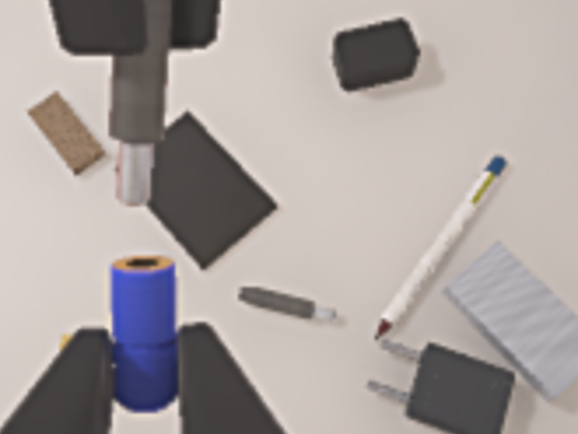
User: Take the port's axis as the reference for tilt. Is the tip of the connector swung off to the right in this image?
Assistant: No.
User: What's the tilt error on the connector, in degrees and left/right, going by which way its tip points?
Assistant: 5° left
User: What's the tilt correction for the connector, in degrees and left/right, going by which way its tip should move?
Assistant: 5° right
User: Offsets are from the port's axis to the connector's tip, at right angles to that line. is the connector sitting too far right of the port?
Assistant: no
